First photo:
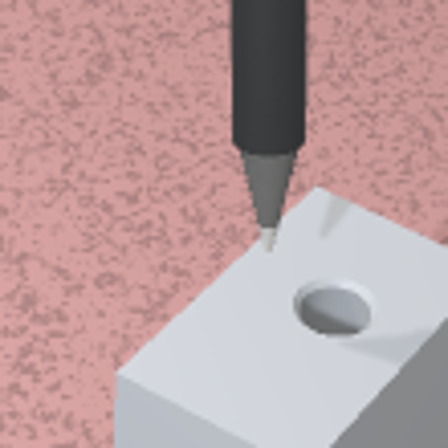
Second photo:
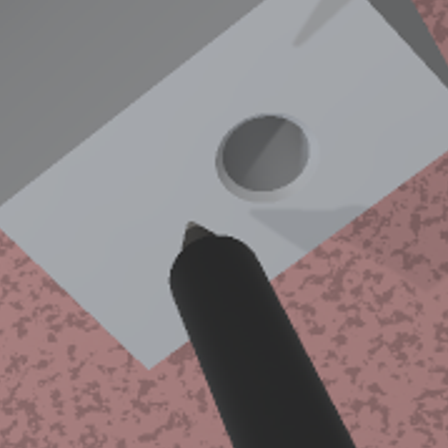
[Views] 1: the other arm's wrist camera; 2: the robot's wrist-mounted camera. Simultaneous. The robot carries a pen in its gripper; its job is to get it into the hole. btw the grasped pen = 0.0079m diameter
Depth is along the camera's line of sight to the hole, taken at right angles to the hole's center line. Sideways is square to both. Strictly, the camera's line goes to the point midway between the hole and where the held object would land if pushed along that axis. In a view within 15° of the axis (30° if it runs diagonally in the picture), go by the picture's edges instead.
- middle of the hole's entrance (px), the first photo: (335, 306)
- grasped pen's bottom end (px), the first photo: (268, 250)
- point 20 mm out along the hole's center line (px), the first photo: (353, 169)
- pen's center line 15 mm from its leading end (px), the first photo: (268, 125)
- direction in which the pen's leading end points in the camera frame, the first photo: [-0.02, 0.89, 0.46]
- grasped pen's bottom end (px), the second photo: (191, 225)
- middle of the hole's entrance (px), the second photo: (267, 158)
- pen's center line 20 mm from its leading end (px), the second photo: (229, 308)
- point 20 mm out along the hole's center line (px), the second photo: (311, 276)
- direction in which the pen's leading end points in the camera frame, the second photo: [0.00, -0.23, 0.97]
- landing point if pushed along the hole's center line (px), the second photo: (173, 166)
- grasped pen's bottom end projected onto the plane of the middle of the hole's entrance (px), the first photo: (261, 320)
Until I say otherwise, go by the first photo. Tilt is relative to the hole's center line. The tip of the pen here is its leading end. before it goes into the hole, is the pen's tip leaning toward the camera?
yes
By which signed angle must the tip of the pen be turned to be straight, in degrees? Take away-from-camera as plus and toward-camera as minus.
+12°
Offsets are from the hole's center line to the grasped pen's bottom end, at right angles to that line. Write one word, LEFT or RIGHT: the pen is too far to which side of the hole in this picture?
LEFT
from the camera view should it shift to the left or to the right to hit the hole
to the right
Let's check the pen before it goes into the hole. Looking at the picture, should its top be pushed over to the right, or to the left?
Right
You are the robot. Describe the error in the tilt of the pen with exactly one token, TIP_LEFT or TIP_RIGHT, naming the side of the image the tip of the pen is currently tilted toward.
TIP_RIGHT
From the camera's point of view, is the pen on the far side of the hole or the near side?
The near side
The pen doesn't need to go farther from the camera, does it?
Yes, it does.
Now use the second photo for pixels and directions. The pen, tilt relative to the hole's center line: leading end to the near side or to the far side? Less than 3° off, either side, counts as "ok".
far side
